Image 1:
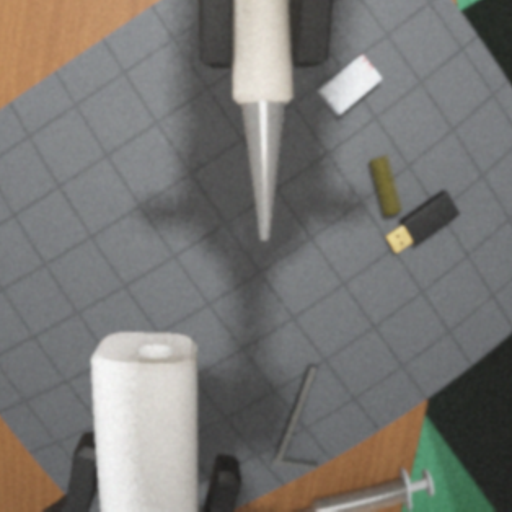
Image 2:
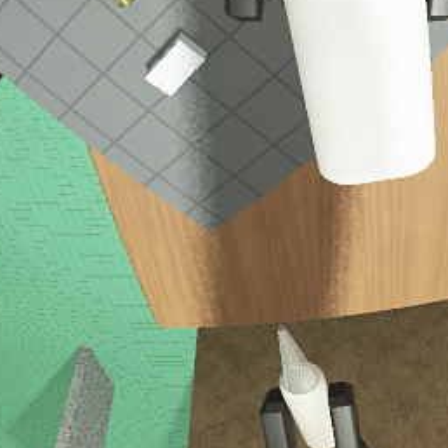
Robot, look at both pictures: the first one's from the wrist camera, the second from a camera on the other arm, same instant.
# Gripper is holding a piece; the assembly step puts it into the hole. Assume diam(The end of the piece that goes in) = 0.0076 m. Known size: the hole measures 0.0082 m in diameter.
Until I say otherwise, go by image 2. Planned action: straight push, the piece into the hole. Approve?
Not yet. Move the piece 23 mm right and 16 mm away from the camera. Then guide it straight in.
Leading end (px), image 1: (264, 239)
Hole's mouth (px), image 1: (155, 351)
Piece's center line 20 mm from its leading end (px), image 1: (263, 127)
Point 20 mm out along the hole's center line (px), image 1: (154, 263)
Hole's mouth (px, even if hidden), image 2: (364, 154)
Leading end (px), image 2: (281, 328)
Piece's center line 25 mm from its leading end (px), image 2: (301, 380)
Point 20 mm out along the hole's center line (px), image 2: (373, 223)
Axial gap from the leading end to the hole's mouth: 28 mm
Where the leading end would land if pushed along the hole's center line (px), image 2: (250, 243)
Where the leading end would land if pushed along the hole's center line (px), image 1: (263, 384)
